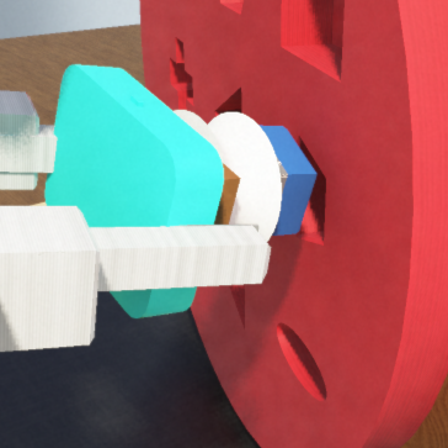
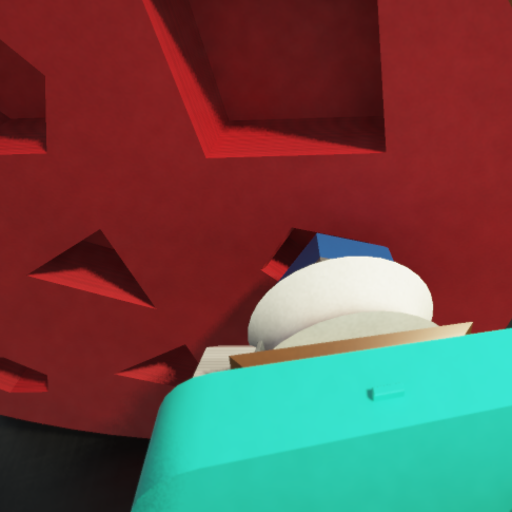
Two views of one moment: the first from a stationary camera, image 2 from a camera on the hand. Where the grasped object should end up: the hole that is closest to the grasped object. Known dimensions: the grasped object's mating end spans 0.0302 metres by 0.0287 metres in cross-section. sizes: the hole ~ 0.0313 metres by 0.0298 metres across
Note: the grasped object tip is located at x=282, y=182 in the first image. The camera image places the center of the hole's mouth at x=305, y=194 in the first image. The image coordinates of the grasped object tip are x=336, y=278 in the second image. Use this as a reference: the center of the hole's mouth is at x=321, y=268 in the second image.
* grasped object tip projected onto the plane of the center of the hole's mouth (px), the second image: x=339, y=250
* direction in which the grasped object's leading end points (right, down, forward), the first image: [0.72, -0.09, 0.68]
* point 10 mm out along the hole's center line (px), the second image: x=316, y=297
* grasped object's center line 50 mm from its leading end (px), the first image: x=122, y=187
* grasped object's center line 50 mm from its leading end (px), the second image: x=377, y=486
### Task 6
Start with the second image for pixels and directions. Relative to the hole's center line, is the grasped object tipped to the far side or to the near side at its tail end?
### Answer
near side
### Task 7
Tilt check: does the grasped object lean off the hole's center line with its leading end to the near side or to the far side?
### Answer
far side
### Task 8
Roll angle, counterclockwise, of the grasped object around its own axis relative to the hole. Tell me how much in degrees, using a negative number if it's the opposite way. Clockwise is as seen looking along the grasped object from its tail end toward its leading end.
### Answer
-8
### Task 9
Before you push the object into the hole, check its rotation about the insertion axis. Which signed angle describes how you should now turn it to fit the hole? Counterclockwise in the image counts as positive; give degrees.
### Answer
+8°
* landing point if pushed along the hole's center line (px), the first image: x=314, y=178
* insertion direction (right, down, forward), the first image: [0.89, -0.17, 0.42]
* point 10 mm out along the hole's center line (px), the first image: x=273, y=198
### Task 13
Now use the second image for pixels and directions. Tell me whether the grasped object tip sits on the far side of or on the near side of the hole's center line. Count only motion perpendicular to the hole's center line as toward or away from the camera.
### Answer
near side
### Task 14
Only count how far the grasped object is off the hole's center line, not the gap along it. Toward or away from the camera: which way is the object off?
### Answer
Toward the camera
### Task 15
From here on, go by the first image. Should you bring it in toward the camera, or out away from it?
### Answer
Out away from it
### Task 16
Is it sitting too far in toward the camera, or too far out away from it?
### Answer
Too far in toward the camera
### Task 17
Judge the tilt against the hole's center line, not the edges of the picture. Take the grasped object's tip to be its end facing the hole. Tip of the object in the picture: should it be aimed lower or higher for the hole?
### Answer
higher
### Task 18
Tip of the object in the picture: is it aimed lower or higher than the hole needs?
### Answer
lower
